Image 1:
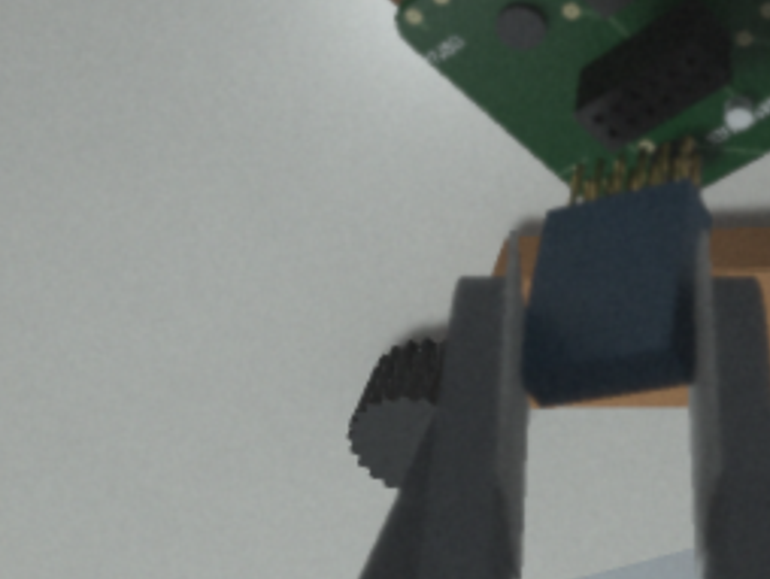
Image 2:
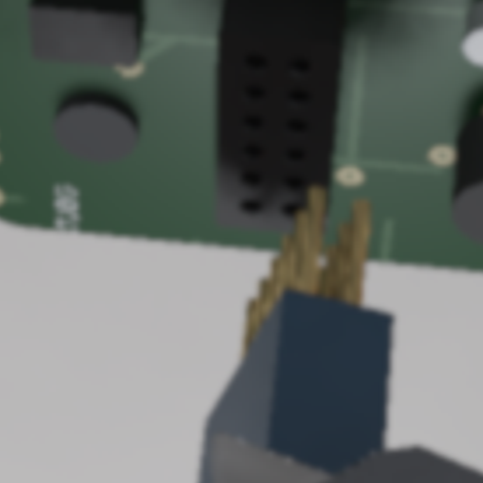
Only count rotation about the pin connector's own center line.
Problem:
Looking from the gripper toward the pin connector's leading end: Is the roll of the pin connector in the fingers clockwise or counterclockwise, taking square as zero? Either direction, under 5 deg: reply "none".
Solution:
Counterclockwise
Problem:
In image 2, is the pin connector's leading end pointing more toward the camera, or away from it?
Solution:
Away
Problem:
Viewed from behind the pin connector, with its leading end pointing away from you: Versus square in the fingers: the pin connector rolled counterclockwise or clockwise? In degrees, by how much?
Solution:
Counterclockwise, 26 deg
